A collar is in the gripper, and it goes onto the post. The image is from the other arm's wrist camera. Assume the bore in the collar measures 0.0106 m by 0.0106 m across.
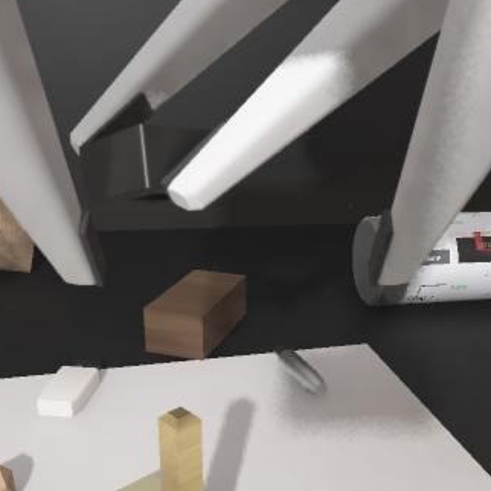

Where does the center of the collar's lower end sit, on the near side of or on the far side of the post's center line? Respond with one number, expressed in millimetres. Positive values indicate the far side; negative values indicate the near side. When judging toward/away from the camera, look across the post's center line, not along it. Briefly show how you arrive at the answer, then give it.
Bottom at (159, 197), post at (179, 412)
Gap along the axis ≈ 54.8 mm
Pushed straight on, it lands at (169, 416)
Its miss has a component of 3.2 px to the near side
Scale that way ≈ 2.1 px/mm
Offset = 3.2 / 2.1 = 1.5 mm
=> -1.5
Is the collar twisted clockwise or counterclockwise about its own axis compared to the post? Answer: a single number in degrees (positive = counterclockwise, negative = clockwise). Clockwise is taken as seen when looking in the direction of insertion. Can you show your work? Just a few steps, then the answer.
Across its bottom, its midline runs from (113, 197) to (200, 197)
Matched to the post, that would run from (111, 197) to (201, 197)
So it's rolled about 3° counterclockwise
=> 3
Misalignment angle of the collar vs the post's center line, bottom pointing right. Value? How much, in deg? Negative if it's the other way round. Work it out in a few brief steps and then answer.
Bottom at (159, 197)
10 mm back along its center line: (154, 150)
If it were straight, that would be at (157, 150)
The difference has a component of 2.9 px left
At about 4.75 px/mm, that's 2.9 / 4.75 = 0.6 mm
Its top leans asin(0.6 / 10) = 3° that way, so its bottom points right
=> 3
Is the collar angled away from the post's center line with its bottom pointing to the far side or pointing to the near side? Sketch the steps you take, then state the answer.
If it were straight, the collar would be seen about 78° from end-on
It's seen about 96° from end-on
Its top leans 96 - 78 = 18° to the far side, so its bottom points to the near side
=> near side
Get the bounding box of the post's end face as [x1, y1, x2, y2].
[167, 406, 191, 419]
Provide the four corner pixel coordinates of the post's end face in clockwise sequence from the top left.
(167, 412), (180, 406), (191, 412), (177, 419)
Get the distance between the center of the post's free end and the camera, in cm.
16.5 cm
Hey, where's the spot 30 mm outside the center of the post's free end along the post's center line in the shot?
(174, 301)
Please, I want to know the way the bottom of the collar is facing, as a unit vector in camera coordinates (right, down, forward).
[0.10, 0.99, 0.07]
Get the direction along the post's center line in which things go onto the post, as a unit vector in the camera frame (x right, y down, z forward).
[0.00, 0.93, 0.38]
